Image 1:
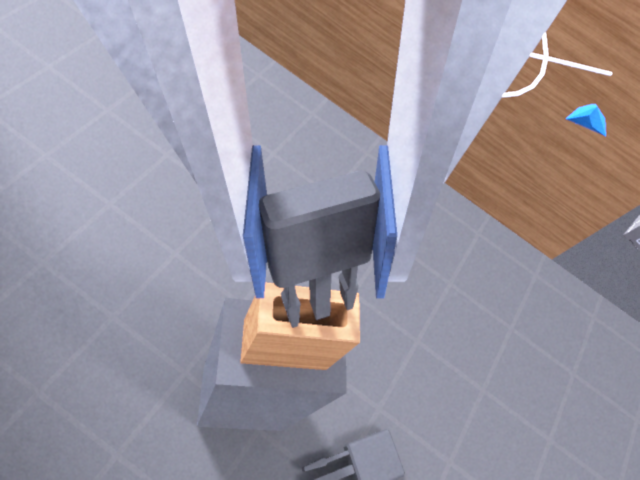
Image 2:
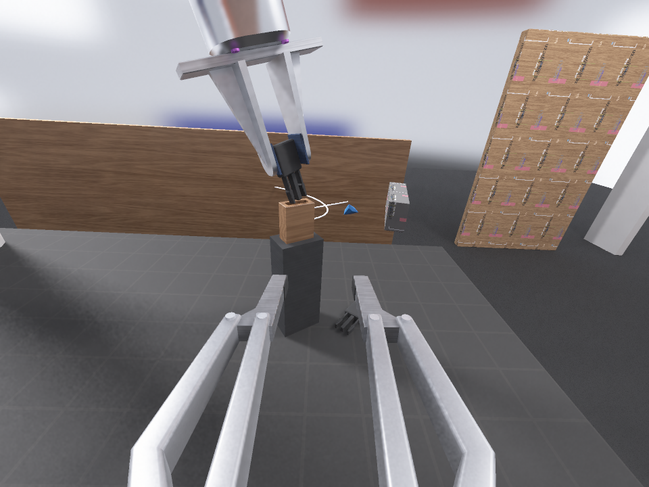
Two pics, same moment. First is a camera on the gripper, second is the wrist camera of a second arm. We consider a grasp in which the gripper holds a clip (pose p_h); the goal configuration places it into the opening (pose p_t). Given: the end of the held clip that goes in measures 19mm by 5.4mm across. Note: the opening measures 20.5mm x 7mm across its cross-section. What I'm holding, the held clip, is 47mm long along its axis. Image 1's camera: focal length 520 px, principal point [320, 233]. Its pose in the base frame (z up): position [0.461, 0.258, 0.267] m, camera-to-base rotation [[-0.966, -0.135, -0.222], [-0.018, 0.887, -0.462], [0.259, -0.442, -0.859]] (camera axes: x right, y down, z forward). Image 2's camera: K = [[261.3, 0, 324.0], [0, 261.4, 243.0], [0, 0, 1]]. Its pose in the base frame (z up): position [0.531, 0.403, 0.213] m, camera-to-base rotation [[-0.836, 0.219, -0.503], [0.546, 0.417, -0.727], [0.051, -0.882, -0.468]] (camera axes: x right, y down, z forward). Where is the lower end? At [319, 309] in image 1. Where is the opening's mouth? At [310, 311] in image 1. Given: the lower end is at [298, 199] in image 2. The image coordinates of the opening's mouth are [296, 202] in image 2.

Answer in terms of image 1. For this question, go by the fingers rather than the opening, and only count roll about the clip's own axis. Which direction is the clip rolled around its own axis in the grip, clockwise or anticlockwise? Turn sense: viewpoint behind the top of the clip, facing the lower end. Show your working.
Across its lower end, its midline runs from [288, 319] to [350, 300]
Square in the fingers, that would run from [287, 309] to [352, 309]
So it's rolled about 19° anticlockwise
Final answer: anticlockwise
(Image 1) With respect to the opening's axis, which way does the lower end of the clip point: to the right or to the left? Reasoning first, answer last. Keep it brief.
Lower end at [319, 309]
30 mm back along its center line: [319, 246]
If it were straight, that would be at [356, 265]
The difference has a component of 34.5 px to the left
At about 4.48 px/mm, that's 34.5 / 4.48 = 7.7 mm
Its top leans asin(7.7 / 30) = 15° that way, so its lower end points to the right
Final answer: right
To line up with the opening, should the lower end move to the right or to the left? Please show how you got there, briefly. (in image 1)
Lower end at [319, 309], opening at [310, 311]
Gap along the axis ≈ 2.4 mm
Pushed straight in, it lands at [317, 312]
Its miss has a component of 6.7 px to the right
Scale that way ≈ 3.64 px/mm
Offset = 6.7 / 3.64 = 1.8 mm
Final answer: left
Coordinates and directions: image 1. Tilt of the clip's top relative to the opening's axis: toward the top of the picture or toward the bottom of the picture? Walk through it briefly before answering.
Lower end at [319, 309]
30 mm back along its center line: [319, 246]
If it were straight, that would be at [356, 265]
The difference has a component of 17.6 px toward the top of the picture
At about 4.23 px/mm, that's 17.6 / 4.23 = 4.2 mm
Its top leans asin(4.2 / 30) = 8° that way, so its lower end points toward the bottom of the picture
Final answer: up
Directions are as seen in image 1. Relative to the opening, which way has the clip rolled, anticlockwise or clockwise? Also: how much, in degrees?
19° anticlockwise
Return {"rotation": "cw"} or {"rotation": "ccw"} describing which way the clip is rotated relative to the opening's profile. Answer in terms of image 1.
{"rotation": "ccw"}
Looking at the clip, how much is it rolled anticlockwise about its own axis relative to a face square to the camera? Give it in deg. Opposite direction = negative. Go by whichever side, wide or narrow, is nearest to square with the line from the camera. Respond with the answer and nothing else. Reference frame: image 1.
+19
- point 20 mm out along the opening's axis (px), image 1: [331, 285]
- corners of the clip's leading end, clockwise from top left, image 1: [285, 310], [346, 291], [353, 308], [291, 328]
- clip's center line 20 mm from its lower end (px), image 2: [291, 176]
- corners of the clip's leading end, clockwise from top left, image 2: [289, 203], [302, 195], [307, 195], [294, 203]
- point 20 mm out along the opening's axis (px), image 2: [296, 179]
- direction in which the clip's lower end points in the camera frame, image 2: [0.24, 0.84, 0.48]
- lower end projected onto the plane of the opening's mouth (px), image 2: [298, 202]
